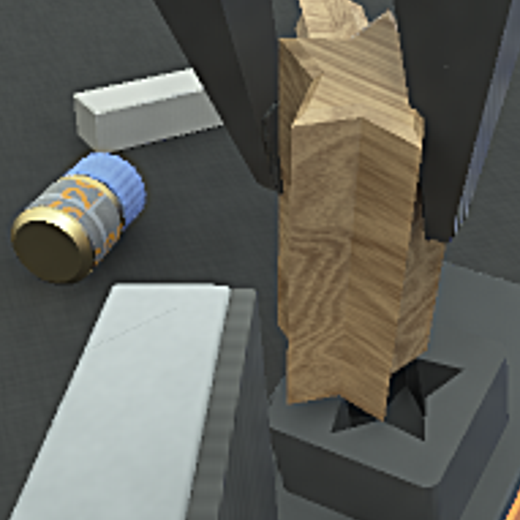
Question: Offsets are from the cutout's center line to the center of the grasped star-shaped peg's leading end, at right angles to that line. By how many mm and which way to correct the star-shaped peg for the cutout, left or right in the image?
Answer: 6.1 mm right
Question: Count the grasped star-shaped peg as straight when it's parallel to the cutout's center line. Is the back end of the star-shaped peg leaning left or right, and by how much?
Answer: Right, 8.7°
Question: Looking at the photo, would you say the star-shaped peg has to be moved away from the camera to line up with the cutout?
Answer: Yes
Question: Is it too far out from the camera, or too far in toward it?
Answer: Too far in toward the camera, 1.5 mm.
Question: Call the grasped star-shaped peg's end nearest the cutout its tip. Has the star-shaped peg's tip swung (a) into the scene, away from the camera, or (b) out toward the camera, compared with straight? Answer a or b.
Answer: a
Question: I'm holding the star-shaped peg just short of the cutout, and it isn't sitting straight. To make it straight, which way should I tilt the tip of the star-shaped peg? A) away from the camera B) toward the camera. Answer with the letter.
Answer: B
